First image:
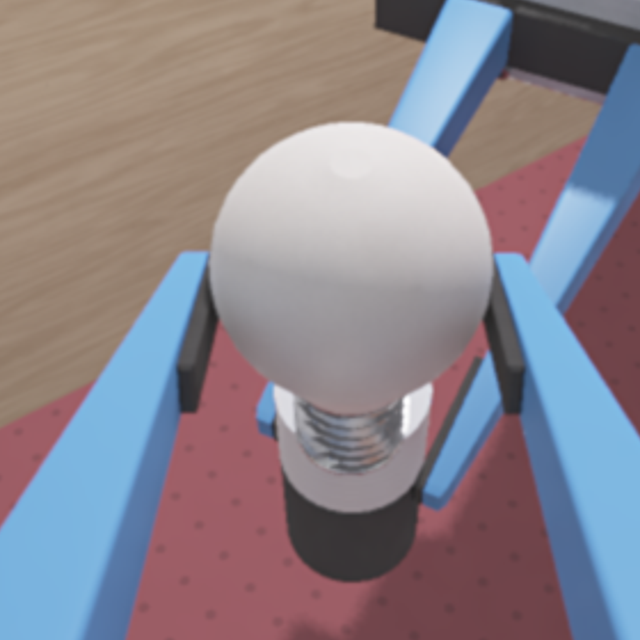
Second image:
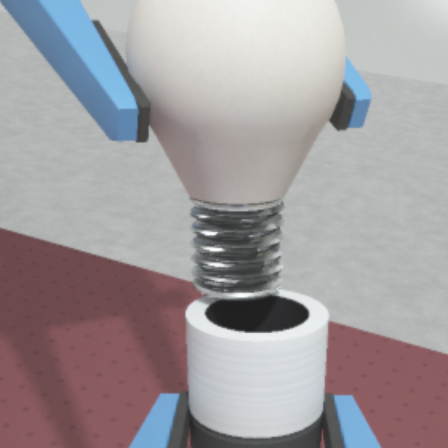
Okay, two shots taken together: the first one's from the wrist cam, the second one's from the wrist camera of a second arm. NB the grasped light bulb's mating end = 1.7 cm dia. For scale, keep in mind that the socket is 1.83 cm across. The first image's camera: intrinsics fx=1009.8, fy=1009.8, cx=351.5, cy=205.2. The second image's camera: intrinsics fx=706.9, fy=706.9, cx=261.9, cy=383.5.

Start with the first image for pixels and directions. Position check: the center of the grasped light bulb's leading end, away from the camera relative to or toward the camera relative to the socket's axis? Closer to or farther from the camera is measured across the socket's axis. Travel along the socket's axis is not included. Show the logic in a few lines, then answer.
The first image: leading end at (350, 428), socket at (352, 384)
The second image: leading end at (237, 286), socket at (257, 312)
Let g be the gap along the axis, d the offset away from the first image's camera, and s the offset to the right in the first image
s ≈ -0.3 mm
In the first image it looks -6.6 mm out along the axis: 0.56 g + 0.83 d = -6.6
In the second image it looks 4.8 mm out along the axis: 0.93 g - 0.33 d - 0.16 s = 4.8
Solving: g = 1.8 mm, d = -9.2 mm
=> Toward

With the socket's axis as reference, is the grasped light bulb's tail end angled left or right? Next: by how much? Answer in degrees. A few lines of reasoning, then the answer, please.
Leading end at (350, 428)
50 mm back along its center line: (351, 194)
If it were straight, that would be at (351, 194)
The difference has a component of 0.0 px right
At about 8.7 px/mm, that's 0.0 / 8.7 = 0.0 mm
Its tail end leans asin(0.0 / 50) = 0° that way
=> 0°
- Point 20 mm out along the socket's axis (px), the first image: (353, 304)
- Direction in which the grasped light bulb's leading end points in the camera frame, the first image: [0.00, 0.70, 0.72]
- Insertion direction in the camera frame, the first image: [0.00, 0.70, 0.72]
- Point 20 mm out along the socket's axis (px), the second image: (258, 196)
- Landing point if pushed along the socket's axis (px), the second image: (237, 295)
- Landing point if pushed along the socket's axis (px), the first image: (350, 435)
